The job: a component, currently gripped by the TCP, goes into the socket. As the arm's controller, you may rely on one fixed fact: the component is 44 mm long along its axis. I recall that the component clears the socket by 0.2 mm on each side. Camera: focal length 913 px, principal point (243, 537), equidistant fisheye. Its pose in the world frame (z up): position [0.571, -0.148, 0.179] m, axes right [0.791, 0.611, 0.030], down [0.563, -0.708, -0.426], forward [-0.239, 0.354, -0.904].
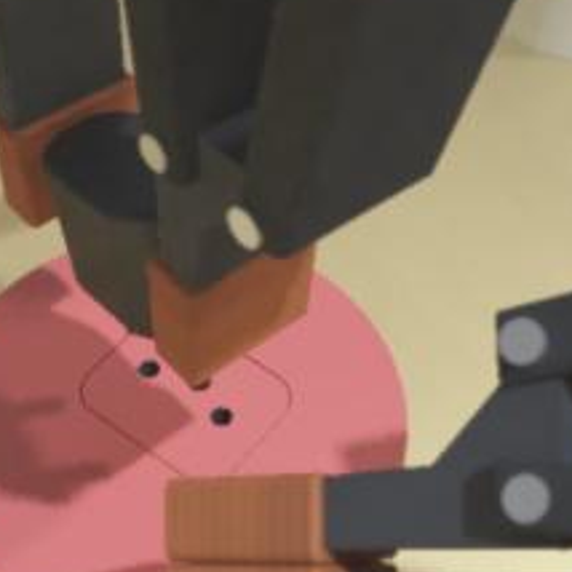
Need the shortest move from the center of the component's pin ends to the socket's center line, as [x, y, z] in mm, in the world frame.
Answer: [-1.7, 6.2, 0.0]
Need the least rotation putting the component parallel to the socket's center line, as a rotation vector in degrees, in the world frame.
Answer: [0, 7, 0]
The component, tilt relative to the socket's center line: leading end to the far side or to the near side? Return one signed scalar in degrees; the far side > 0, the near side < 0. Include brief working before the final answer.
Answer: Leading end at (167, 355)
30 mm back along its center line: (142, 230)
If it were straight, that would be at (160, 240)
The difference has a component of 12.4 px to the far side
At about 4.53 px/mm, that's 12.4 / 4.53 = 2.7 mm
Its tail end leans asin(2.7 / 30) = 5° that way, so its leading end points to the near side
So: -5
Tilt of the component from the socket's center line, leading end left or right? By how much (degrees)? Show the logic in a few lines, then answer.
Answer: Leading end at (167, 355)
30 mm back along its center line: (142, 230)
If it were straight, that would be at (160, 240)
The difference has a component of 17.8 px left
At about 6.44 px/mm, that's 17.8 / 6.44 = 2.8 mm
Its tail end leans asin(2.8 / 30) = 5° that way, so its leading end points right
So: Right, 5°
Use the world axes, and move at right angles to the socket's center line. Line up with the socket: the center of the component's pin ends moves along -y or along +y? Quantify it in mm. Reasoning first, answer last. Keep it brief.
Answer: Move right ≈ 2.9 mm, along [0.74, 0.67, 0.00]
Move to the far side ≈ 5.7 mm, along [-0.67, 0.74, 0.00]
y: 2.9 × 0.67 + 5.7 × 0.74 = 6.2 mm
So: +y, 6.2 mm
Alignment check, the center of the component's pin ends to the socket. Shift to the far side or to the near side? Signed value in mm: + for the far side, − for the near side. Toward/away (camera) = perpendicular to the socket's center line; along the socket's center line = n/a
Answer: 5.7
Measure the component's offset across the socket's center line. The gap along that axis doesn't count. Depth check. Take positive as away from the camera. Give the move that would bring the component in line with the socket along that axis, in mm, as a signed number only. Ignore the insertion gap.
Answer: +5.7
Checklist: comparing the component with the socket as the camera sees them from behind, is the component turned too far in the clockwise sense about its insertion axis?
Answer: Yes
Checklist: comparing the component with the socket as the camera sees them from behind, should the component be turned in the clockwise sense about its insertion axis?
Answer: No
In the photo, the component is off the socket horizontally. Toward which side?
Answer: The left side
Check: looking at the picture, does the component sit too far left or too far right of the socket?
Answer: Too far left
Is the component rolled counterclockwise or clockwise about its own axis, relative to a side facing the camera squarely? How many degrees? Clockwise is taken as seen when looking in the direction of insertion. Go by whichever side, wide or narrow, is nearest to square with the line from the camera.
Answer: Counterclockwise, 29°
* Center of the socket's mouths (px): (184, 392)
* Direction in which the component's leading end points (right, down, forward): [0.07, 0.50, 0.86]
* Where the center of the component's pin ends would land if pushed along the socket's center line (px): (171, 416)
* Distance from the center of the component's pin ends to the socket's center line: 6.4 mm
